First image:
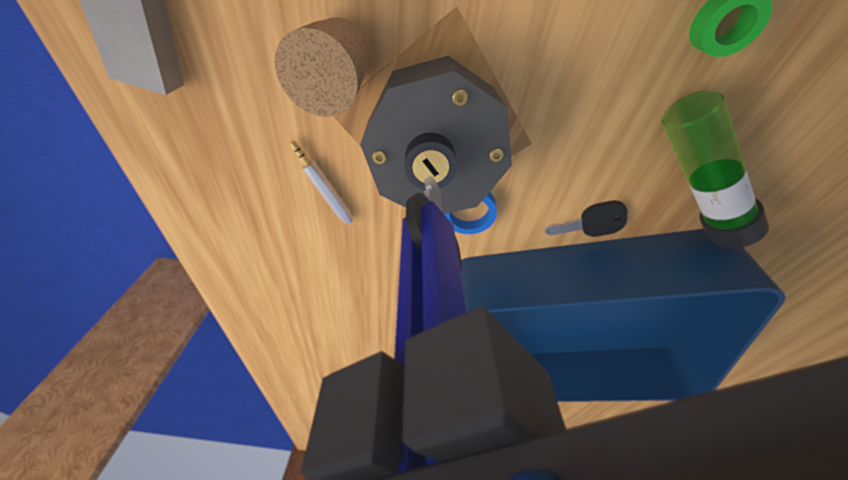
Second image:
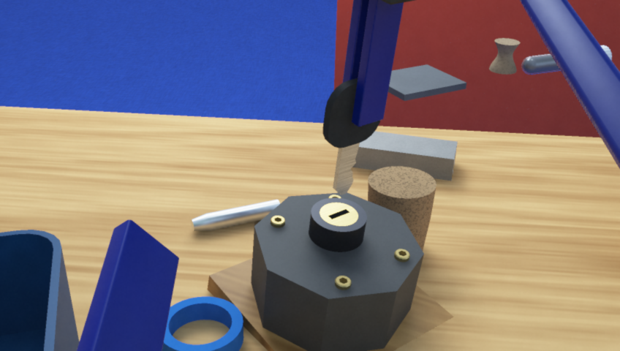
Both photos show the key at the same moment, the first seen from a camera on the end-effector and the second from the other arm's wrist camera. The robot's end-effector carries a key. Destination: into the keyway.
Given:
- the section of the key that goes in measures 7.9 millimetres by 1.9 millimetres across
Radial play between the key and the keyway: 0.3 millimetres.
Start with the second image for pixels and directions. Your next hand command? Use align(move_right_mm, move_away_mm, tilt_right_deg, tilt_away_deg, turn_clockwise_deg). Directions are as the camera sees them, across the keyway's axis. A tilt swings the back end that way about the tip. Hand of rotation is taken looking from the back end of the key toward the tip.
align(0.0, 0.0, 0, 0, 0)

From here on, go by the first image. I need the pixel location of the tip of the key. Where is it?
(431, 179)

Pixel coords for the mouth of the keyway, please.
(430, 167)

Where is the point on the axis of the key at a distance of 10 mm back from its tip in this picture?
(432, 193)

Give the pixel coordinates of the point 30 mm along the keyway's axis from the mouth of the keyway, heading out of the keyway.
(433, 211)

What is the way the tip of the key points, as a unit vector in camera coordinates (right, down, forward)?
[-0.01, -0.63, 0.78]

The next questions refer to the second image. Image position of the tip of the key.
(342, 193)

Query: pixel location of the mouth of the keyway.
(339, 214)

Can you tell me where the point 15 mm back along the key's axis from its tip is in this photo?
(347, 156)

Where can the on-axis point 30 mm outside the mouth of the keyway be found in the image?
(349, 142)

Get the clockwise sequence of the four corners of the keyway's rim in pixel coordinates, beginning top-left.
(327, 215), (345, 208), (350, 212), (332, 219)

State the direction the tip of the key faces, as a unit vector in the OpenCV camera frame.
[-0.10, 0.83, 0.55]

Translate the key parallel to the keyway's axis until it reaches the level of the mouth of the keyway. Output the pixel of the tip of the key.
(338, 214)

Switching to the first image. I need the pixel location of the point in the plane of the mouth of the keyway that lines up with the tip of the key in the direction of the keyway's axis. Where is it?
(430, 167)
